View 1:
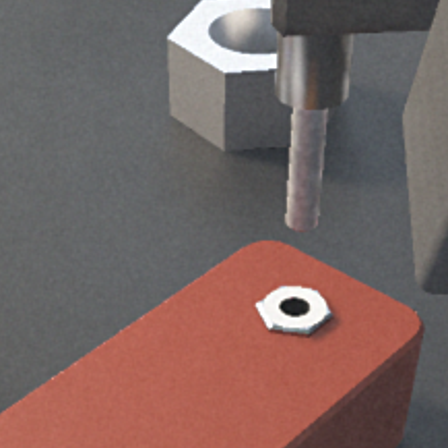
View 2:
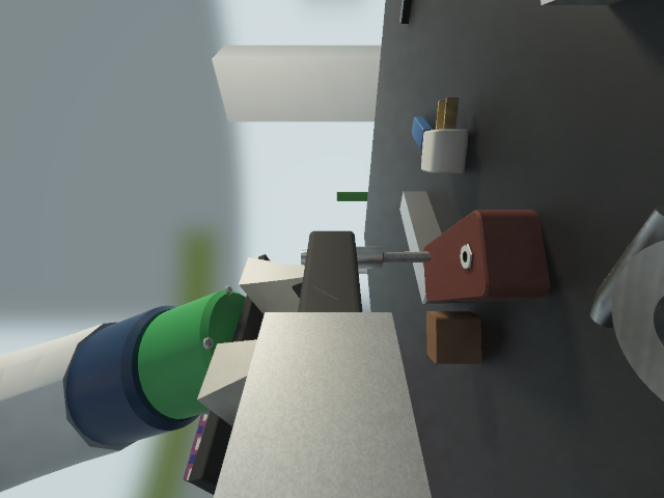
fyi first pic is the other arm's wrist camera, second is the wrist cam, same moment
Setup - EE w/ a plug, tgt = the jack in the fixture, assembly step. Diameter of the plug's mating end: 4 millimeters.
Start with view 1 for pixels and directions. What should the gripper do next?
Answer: It's lined up and straight, so push it straight in.
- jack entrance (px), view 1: (294, 307)
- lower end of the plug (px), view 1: (301, 225)
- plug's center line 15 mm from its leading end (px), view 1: (309, 116)
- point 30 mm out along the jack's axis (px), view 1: (310, 100)
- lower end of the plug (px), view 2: (429, 257)
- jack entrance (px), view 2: (465, 256)
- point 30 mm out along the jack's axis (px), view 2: (384, 256)
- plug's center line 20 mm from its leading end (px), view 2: (376, 257)
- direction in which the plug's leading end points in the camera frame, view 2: [1.00, 0.00, 0.00]
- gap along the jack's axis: 13 mm
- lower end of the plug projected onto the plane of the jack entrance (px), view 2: (465, 257)
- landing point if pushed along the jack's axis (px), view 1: (295, 307)
